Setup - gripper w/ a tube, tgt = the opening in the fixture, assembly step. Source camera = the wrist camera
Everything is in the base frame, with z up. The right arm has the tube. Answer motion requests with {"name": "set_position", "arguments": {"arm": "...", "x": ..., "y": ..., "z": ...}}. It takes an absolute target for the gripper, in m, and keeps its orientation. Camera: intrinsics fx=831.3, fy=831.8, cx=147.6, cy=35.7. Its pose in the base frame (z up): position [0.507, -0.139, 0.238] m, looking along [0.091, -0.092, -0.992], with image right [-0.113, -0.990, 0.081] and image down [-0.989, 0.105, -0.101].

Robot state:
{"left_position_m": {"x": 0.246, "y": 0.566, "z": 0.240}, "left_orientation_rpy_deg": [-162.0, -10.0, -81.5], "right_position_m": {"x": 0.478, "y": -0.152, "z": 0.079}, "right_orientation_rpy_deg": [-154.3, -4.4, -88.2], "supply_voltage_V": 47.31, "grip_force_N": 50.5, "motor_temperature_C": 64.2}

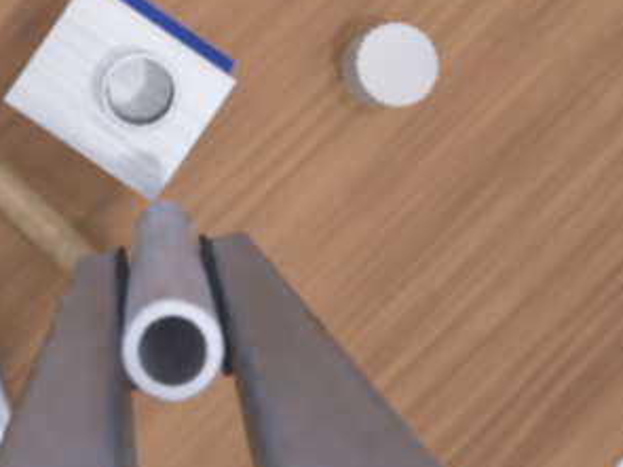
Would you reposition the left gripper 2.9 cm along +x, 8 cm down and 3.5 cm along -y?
{"name": "set_position", "arguments": {"arm": "left", "x": 0.275, "y": 0.531, "z": 0.160}}
